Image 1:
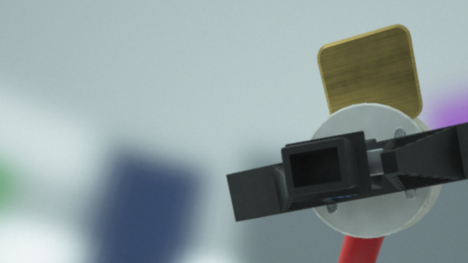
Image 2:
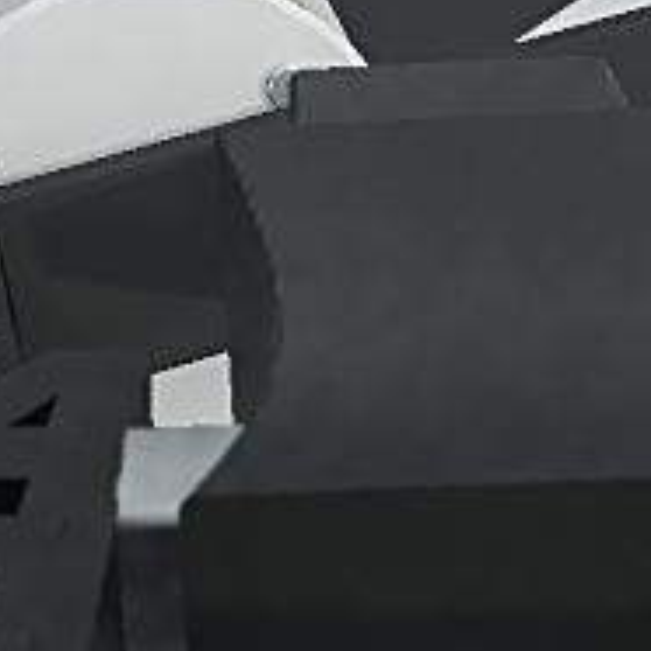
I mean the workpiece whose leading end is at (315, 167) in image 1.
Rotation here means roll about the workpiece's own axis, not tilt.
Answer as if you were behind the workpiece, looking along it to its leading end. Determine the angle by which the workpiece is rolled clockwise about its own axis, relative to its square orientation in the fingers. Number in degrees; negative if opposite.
-3
